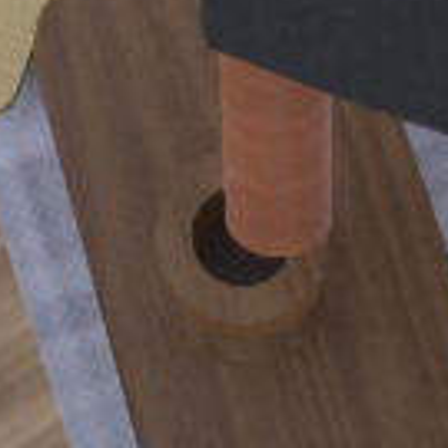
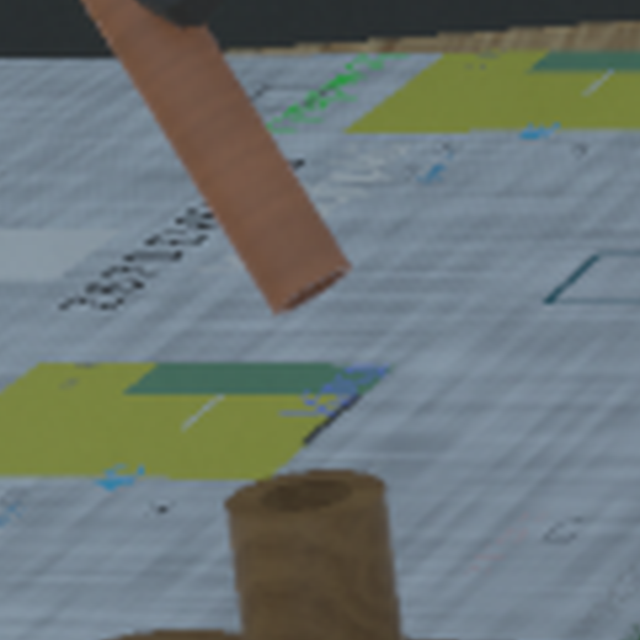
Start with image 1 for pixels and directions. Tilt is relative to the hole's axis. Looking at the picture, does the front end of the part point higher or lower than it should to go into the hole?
lower
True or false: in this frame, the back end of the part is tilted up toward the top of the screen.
True
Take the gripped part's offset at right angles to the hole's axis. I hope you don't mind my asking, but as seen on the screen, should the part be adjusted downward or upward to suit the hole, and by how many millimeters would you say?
Upward, 1 mm
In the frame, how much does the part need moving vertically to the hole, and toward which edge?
1 mm, toward the top edge
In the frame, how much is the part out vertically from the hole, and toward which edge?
1 mm, toward the bottom edge
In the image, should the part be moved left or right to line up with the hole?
Left
